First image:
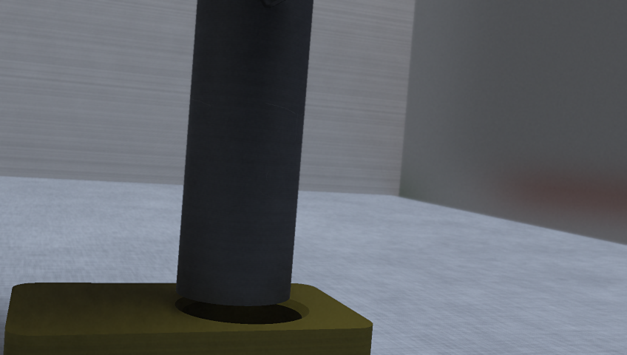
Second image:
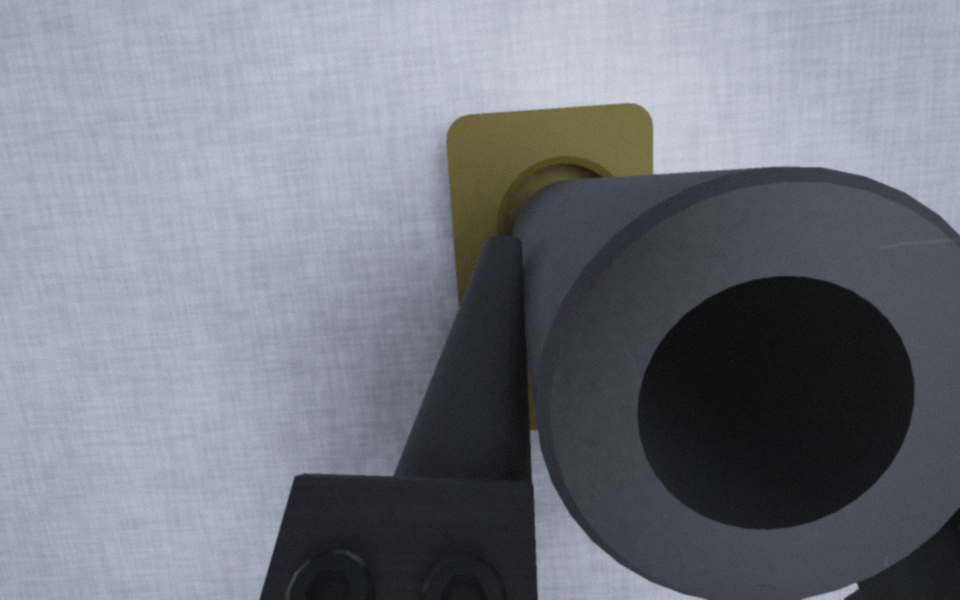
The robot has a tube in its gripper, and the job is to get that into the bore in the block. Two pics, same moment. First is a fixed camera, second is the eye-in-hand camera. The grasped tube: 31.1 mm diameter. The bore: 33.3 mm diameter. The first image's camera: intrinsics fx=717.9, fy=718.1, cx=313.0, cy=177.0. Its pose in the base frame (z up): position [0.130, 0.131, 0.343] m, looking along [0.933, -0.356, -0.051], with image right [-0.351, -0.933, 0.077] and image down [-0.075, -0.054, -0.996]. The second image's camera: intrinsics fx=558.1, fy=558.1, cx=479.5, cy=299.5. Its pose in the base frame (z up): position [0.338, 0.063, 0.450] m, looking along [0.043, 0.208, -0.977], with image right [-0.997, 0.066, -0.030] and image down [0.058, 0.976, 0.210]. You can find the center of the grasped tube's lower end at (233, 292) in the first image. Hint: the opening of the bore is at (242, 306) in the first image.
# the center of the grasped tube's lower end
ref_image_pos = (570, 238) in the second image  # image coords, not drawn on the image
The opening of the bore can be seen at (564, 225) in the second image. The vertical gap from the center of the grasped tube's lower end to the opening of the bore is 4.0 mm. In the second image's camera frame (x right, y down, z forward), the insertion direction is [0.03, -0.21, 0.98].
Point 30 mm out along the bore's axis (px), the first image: (250, 199)
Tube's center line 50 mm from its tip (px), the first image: (247, 110)
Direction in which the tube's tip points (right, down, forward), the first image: [-0.08, 1.00, 0.04]
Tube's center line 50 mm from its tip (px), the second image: (602, 265)
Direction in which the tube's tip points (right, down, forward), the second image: [0.04, -0.20, 0.98]
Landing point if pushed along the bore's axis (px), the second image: (568, 237)
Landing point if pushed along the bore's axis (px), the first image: (232, 307)
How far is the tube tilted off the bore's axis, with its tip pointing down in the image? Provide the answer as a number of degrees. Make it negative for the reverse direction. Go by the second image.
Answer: 0
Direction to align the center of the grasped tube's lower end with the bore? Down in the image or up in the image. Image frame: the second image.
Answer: Up
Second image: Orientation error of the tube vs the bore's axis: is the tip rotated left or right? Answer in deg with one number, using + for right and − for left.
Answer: +1
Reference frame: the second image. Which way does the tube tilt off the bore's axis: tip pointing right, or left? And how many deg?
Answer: Right, 1°
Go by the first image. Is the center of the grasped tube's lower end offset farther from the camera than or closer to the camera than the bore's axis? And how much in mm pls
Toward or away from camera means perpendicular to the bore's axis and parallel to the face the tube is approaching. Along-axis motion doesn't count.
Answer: Closer, 1.9 mm
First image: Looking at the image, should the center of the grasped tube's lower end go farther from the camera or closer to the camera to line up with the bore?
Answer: Farther
